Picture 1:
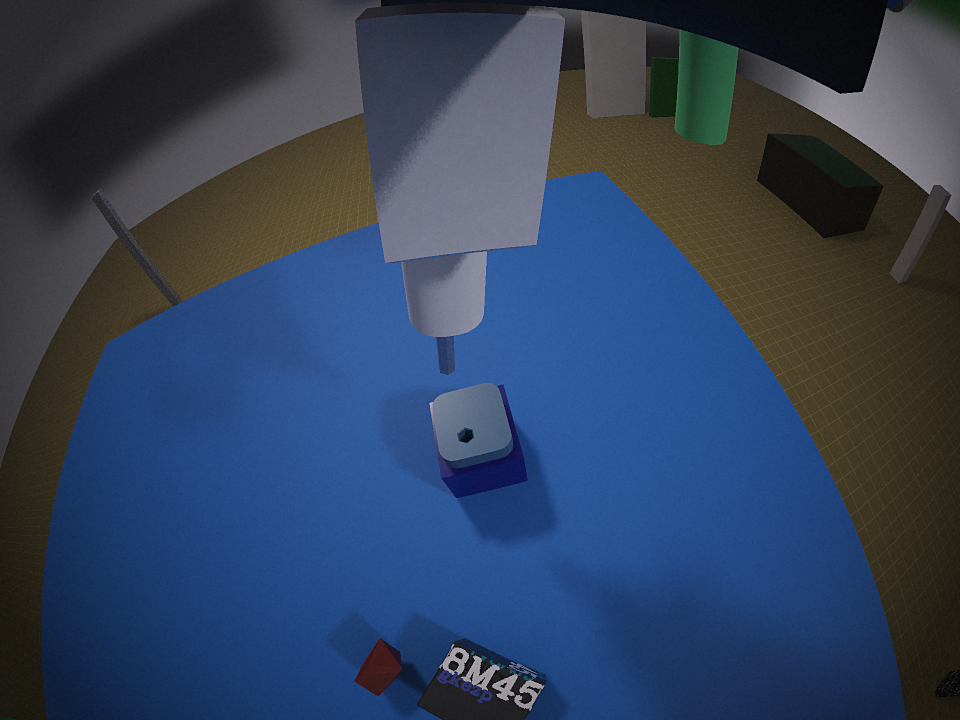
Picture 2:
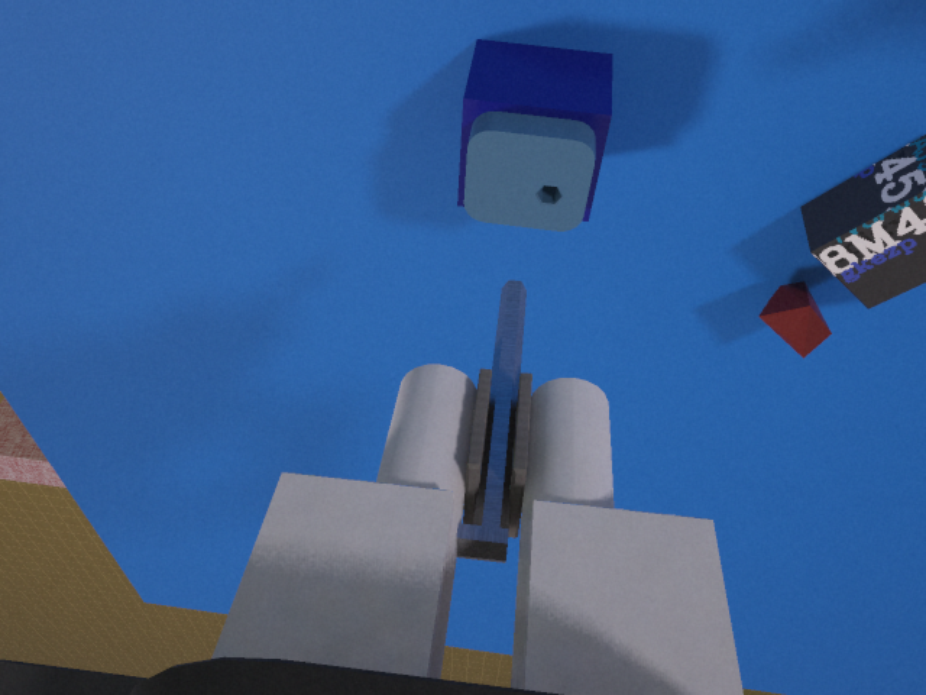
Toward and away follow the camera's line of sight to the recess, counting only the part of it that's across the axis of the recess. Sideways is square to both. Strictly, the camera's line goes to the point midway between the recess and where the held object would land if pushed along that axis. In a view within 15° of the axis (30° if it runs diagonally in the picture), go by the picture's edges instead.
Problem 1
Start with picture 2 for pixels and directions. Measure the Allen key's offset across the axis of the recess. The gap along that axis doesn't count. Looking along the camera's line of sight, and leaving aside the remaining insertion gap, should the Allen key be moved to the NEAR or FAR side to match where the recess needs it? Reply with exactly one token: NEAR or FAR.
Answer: FAR

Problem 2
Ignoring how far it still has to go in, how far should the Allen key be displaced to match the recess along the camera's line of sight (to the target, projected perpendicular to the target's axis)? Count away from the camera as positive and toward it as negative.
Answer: +1.9 mm

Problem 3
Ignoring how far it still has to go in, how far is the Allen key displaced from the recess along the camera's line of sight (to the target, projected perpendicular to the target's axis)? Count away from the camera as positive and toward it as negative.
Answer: -1.9 mm

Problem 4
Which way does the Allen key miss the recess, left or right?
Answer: left

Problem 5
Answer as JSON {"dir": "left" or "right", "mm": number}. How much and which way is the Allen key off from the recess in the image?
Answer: {"dir": "left", "mm": 5.2}

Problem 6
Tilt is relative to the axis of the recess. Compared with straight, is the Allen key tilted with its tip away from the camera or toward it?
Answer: It's tilted with its tip away from the camera.

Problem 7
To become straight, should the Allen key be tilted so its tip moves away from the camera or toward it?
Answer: It should be tilted so its tip moves toward the camera.
